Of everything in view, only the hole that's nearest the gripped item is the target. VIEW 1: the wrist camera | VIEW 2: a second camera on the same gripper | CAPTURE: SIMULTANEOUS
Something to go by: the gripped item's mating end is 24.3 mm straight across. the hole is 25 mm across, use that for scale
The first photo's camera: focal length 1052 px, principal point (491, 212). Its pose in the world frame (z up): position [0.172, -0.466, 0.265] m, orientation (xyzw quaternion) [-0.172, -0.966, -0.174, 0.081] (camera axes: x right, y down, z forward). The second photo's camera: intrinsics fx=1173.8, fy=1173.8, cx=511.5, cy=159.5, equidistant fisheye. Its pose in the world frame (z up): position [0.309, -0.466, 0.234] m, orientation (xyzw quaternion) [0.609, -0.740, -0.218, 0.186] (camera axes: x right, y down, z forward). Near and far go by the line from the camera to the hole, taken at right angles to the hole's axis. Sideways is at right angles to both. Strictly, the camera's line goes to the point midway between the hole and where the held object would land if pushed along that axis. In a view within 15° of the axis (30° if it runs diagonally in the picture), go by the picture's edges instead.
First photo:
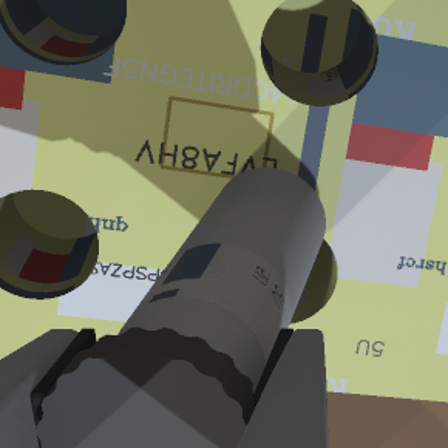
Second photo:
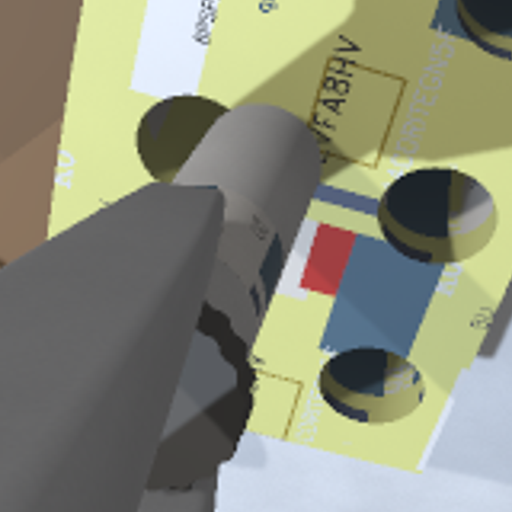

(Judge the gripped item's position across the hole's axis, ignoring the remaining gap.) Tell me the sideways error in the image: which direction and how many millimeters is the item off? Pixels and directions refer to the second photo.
Right, 14 mm
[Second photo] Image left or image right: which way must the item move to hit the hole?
Image left
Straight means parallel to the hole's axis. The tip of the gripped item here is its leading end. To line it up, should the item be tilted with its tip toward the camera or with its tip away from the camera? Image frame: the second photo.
Tilt it 11° with its tip toward the camera.
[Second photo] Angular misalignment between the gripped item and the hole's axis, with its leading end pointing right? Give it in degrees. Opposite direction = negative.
6
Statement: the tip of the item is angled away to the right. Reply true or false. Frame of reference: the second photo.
true
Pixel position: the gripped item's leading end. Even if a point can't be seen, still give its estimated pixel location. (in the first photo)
(271, 218)
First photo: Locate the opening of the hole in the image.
(282, 274)
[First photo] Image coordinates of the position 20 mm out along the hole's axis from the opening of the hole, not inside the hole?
(285, 309)
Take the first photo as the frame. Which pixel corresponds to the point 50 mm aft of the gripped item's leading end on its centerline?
(214, 321)
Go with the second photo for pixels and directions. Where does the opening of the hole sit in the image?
(194, 147)
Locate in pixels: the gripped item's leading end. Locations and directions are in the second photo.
(262, 159)
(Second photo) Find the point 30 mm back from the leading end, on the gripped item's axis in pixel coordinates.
(229, 220)
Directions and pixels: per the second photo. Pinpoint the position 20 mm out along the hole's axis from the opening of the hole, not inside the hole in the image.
(172, 205)
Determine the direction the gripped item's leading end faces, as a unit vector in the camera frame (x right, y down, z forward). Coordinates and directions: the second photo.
[0.00, -0.35, 0.94]
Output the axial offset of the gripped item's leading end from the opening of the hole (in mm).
4 mm
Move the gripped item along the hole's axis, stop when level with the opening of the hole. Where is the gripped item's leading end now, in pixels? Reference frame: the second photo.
(266, 148)
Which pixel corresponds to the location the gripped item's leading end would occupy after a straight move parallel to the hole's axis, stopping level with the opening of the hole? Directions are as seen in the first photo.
(270, 212)
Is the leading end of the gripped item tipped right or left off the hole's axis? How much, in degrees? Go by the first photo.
Right, 13°
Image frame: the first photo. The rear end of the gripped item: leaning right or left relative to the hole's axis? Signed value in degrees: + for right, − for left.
-13
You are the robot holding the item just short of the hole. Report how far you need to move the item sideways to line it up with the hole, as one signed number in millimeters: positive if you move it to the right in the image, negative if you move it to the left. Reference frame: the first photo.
+1 mm
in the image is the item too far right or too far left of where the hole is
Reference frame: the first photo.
too far left
